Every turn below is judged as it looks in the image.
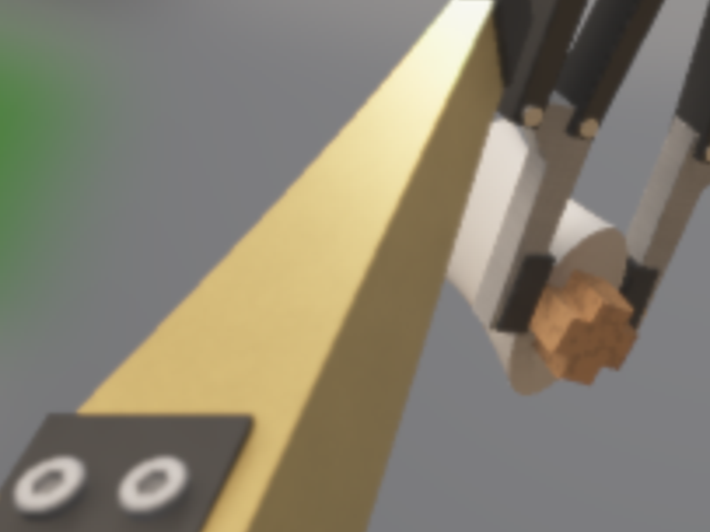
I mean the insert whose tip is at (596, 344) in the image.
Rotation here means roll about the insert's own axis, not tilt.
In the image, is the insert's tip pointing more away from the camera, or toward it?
toward
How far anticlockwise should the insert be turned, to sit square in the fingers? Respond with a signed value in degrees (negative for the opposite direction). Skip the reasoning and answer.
9
